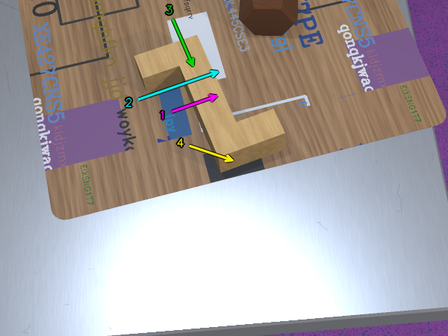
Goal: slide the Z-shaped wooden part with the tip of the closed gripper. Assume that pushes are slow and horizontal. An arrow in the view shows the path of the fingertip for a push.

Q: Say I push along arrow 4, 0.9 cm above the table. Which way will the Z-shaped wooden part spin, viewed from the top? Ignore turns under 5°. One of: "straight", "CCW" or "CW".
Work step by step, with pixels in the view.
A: The push goes from (190, 146) to (232, 160).
In the view, it goes mostly right.
The center of mass is at (208, 102).
The push's line passes below the center of mass.
Pushing right, below the center of mass, turns it counterclockwise.
Answer: CCW
